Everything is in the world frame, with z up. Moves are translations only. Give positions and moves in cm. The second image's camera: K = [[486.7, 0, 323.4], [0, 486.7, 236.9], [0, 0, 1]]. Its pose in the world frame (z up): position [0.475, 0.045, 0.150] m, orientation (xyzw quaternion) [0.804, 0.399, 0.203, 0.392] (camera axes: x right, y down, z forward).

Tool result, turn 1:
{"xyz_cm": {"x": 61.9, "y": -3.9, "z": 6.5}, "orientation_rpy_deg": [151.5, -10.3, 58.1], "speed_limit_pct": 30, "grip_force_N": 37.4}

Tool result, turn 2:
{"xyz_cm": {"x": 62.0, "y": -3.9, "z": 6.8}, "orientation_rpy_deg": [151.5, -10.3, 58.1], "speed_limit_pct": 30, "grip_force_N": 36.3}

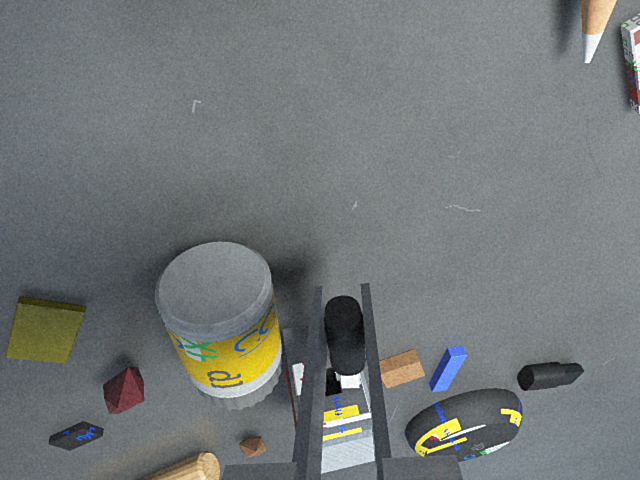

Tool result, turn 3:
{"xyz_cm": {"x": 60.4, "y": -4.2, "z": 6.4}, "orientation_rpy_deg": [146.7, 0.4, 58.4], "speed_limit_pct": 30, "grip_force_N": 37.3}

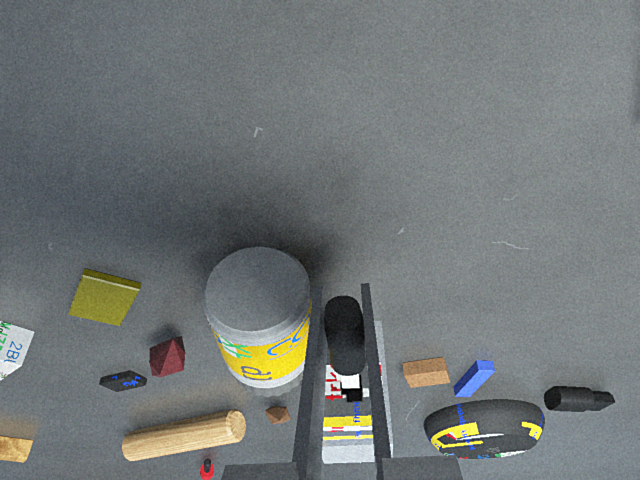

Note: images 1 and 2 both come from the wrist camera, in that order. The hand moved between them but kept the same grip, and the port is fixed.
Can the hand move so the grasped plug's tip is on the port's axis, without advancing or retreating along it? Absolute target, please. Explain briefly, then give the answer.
Now at {"x": 60.4, "y": -4.2, "z": 6.4}
Move by {"x": 0.0, "y": 0.1, "z": 0.0}
x: 60.4 + 0.0 = 60.4
y: -4.2 + 0.1 = -4.1
z: 6.4 + 0.0 = 6.4
Final answer: {"x": 60.4, "y": -4.1, "z": 6.4}

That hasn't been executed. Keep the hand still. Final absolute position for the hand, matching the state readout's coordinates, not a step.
{"x": 60.4, "y": -4.2, "z": 6.4}

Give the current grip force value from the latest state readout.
37.3 N
